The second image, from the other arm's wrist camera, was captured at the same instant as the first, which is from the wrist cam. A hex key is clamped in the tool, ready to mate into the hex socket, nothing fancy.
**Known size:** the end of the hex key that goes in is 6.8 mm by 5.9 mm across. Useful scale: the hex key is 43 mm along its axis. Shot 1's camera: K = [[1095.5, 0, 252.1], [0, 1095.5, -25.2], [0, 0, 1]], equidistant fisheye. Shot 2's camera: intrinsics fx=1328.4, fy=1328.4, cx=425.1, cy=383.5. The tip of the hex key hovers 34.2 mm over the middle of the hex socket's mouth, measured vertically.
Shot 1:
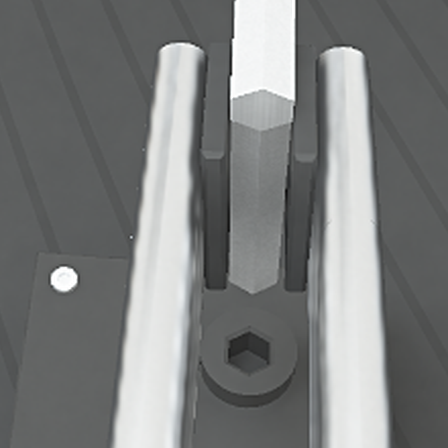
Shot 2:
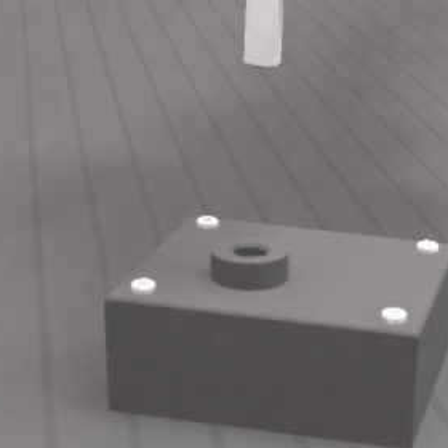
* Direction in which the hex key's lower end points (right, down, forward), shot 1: [-0.02, 0.68, 0.73]

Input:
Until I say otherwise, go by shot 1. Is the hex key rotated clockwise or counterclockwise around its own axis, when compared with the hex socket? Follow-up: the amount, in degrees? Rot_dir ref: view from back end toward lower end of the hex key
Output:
0 degrees

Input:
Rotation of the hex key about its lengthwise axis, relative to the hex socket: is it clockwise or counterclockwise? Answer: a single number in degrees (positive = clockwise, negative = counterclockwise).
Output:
0
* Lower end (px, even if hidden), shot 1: (253, 271)
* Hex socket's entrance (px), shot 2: (249, 249)
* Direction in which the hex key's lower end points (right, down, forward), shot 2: [-0.09, 0.90, 0.43]
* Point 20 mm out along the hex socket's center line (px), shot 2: (250, 146)
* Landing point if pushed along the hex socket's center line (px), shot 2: (260, 243)
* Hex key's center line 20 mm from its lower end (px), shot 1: (257, 187)

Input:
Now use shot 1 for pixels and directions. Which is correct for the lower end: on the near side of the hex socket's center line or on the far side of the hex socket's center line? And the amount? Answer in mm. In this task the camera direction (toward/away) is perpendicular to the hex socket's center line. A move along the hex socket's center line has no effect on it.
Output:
Near side, 4.0 mm

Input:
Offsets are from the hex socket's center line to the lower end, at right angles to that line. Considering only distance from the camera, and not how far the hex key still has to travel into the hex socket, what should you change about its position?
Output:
Move it farther from the camera

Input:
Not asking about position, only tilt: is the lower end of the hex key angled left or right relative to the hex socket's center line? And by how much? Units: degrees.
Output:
Right, 2 degrees

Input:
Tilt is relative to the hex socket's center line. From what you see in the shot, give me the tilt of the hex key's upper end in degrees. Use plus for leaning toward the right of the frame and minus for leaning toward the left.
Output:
-2°
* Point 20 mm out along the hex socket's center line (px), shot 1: (256, 293)
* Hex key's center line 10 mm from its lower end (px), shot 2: (264, 8)
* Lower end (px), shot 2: (262, 64)
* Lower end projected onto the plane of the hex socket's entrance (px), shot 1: (241, 374)
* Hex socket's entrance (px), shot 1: (249, 350)

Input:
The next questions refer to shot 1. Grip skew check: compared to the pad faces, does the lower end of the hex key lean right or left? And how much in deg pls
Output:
Left, 1 degree
